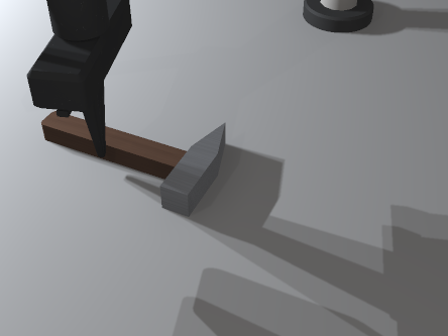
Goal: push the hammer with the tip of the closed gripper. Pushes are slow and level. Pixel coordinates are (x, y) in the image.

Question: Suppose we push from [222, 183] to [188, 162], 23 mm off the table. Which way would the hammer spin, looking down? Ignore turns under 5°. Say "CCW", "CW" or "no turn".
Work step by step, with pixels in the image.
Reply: In the image, it goes mostly left.
The center of mass is at [188, 169]. Projected to the push's height, it's at [188, 162].
The push's line passes through the center of mass.
Pushing left, through the center of mass, slides it with almost no turn.
Answer: no turn
